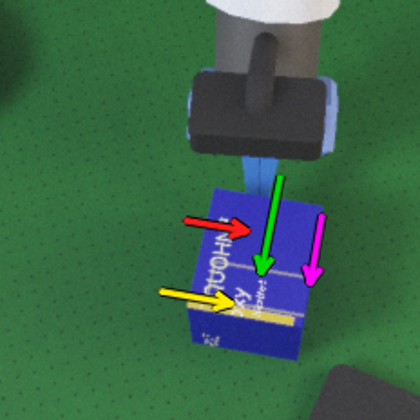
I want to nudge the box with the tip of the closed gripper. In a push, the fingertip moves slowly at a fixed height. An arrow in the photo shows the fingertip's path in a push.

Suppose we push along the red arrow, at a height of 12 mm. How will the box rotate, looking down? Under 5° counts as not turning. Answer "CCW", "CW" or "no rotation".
CW
